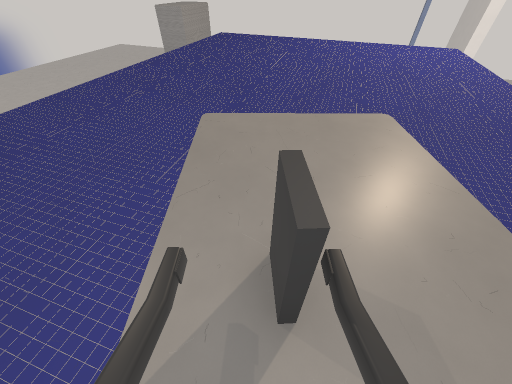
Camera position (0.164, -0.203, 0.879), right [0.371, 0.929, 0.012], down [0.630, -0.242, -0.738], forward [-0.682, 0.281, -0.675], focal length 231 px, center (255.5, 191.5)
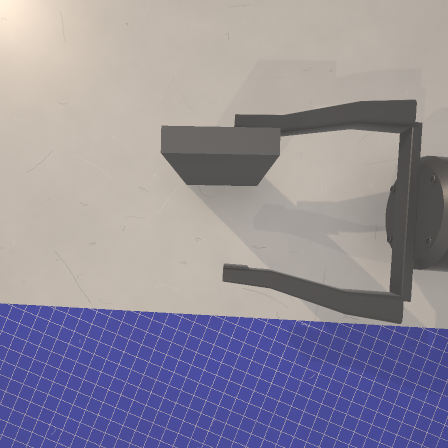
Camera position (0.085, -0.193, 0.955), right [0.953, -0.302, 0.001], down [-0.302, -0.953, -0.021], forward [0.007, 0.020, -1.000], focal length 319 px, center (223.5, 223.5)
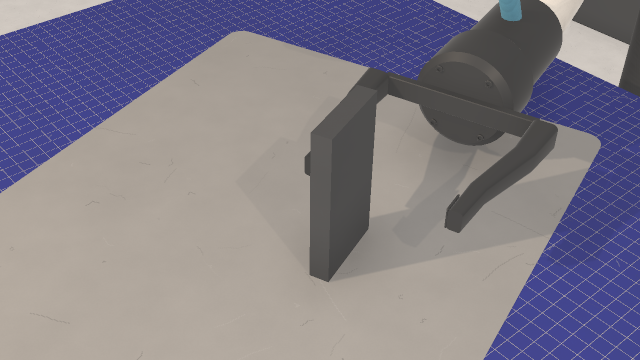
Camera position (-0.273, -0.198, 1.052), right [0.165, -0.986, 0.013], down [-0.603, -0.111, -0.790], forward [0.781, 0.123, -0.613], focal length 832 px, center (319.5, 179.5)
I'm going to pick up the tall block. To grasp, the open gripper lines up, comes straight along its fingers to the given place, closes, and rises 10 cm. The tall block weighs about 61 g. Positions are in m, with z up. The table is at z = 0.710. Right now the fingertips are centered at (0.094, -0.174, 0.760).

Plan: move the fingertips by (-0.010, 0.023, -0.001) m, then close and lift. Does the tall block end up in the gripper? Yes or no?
Yes

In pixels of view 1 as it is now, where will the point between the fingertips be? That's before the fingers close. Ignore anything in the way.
(280, 231)

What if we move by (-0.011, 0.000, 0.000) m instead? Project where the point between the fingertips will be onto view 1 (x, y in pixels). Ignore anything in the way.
(247, 240)

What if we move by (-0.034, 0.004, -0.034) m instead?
(242, 241)

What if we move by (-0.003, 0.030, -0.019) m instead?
(292, 252)

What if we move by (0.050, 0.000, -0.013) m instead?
(291, 353)
